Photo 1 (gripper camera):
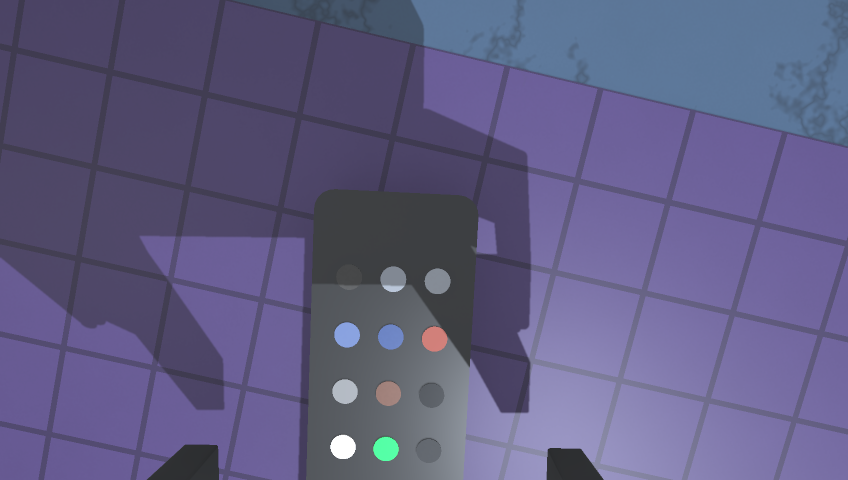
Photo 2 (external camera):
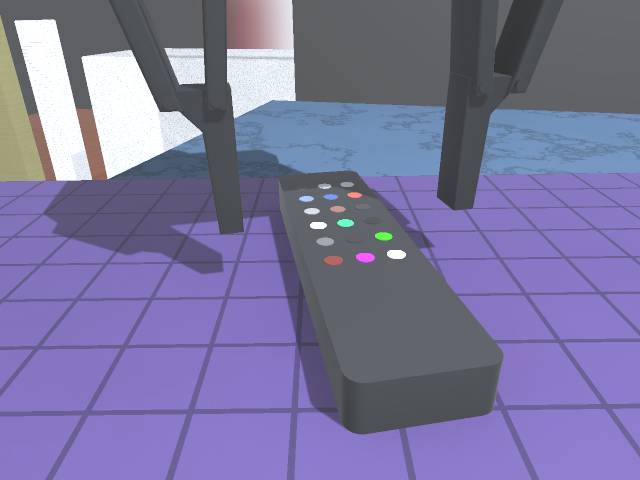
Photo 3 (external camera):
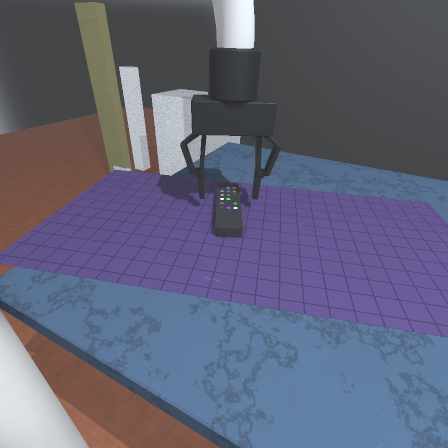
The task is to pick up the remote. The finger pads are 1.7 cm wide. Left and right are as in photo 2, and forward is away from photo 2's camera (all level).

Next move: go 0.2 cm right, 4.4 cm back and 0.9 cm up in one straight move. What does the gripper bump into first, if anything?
Nothing
